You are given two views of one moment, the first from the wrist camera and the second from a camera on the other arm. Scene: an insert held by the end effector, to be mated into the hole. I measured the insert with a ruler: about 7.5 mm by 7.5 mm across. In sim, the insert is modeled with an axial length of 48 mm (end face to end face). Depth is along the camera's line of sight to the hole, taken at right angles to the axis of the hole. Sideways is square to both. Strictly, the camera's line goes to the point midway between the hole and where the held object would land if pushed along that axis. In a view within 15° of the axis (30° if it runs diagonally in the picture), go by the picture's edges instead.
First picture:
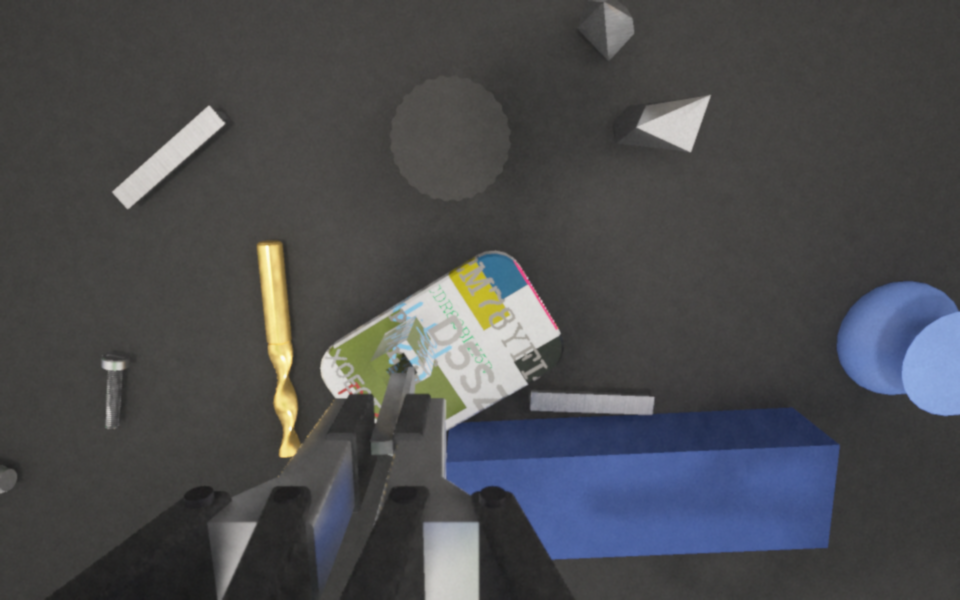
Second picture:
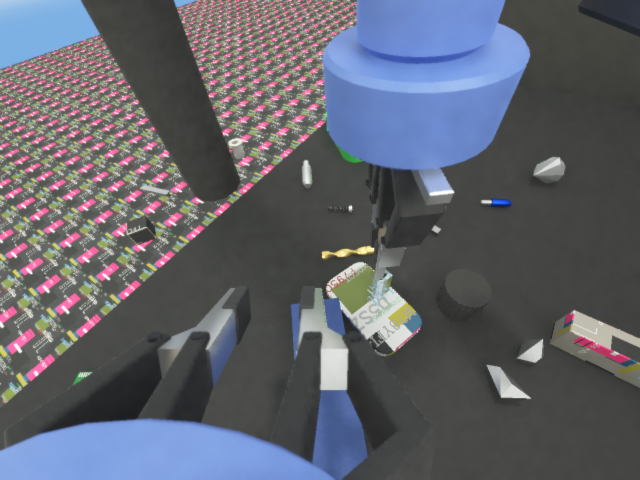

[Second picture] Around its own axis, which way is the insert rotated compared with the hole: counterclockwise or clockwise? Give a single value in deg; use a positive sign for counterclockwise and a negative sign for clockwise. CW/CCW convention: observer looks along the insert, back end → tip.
-32
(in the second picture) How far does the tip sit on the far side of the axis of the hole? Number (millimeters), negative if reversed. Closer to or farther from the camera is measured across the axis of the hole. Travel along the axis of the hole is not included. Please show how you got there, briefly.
The second picture: tip at (377, 275), hole at (380, 274)
The first picture: tip at (403, 378), hole at (400, 368)
Let g be the gap along the axis, d the offset away from the second picture's camera, and s the offset to the right in the second picture
s ≈ -2.5 mm
In the second picture it looks -1.4 mm out along the axis: 0.52 g + 0.85 d + 0.01 s = -1.4
In the first picture it looks 1.9 mm across the axis (right is positive): -1.0 d - 0.04 s = 1.9
Solving: g = 0.3 mm, d = -1.8 mm
Answer: -1.8
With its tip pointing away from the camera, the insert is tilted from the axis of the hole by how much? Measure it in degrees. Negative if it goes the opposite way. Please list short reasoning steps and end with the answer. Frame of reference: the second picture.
If it were straight, the insert would be seen about 31° from end-on
It's seen about 29° from end-on
Its back end leans 31 - 29 = 2° closer to the camera, so its tip points farther from the camera
Answer: +2
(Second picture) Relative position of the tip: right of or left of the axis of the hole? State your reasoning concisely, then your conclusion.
Tip at (377, 275), hole at (380, 274)
Gap along the axis ≈ 0.4 mm
Pushed straight in, it lands at (377, 275)
Its miss has a component of 3.0 px left
Scale that way ≈ 1.19 px/mm
Offset = 3.0 / 1.19 = 2.5 mm
Answer: left
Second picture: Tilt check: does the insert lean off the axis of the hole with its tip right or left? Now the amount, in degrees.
2° left
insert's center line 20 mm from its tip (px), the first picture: (397, 402)
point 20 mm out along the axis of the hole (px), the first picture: (390, 394)
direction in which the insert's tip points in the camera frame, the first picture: [-0.05, -0.22, 0.98]
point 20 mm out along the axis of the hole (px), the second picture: (382, 261)
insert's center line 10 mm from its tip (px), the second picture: (378, 269)
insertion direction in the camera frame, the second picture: [0.08, 0.62, 0.78]
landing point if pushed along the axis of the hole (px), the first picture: (403, 377)
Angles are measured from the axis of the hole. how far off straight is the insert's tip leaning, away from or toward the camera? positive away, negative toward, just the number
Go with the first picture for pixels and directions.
+2°
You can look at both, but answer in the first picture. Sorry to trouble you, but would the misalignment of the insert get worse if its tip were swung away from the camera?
Yes
